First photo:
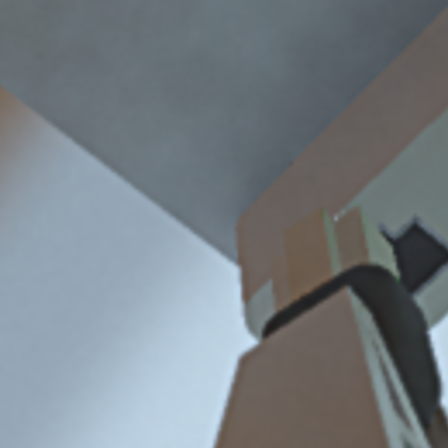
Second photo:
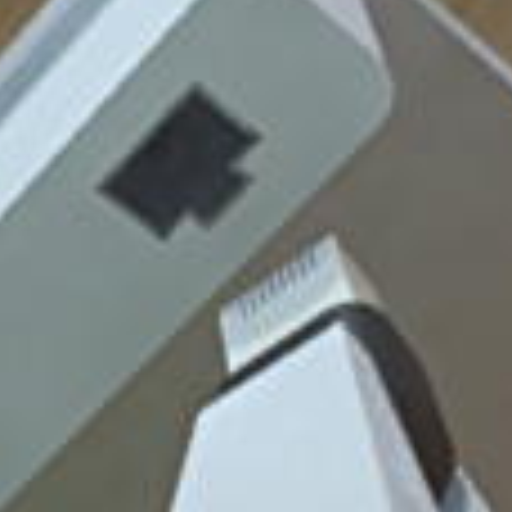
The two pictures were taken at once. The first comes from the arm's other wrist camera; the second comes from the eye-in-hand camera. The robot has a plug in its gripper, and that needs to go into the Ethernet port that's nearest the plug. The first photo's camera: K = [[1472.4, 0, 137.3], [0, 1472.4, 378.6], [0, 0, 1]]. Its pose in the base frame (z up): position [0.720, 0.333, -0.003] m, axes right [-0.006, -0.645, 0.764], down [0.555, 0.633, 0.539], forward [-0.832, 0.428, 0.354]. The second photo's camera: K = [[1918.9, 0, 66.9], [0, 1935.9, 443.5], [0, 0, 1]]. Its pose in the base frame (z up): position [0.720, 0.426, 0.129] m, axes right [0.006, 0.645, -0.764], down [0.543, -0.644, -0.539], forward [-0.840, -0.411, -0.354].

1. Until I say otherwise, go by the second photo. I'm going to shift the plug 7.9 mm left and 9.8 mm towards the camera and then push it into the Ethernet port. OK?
No. Twist the plug 12° counterclockwise, as seen from its back end. Then make that move, and guide it straight in.
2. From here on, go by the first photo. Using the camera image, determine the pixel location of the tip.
[330, 252]
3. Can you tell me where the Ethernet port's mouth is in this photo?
[399, 272]
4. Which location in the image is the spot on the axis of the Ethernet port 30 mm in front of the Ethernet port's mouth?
[440, 418]
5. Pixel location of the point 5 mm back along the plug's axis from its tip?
[334, 276]
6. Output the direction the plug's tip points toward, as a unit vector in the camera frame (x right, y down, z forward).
[0.02, -0.58, 0.82]
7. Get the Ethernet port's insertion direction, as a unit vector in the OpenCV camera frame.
[0.01, -0.56, 0.83]
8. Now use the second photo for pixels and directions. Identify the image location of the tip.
[296, 300]
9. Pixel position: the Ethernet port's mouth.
[178, 163]
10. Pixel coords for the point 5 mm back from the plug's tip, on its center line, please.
[304, 328]
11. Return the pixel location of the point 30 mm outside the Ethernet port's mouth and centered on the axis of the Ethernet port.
[200, 336]
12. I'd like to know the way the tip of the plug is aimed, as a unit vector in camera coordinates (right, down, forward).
[-0.02, -0.52, 0.85]
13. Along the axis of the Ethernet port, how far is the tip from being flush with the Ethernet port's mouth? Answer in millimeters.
9.9 mm
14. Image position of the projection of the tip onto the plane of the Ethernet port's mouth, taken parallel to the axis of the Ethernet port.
[284, 246]
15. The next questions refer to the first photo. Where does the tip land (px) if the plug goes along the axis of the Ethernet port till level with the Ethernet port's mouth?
[321, 211]
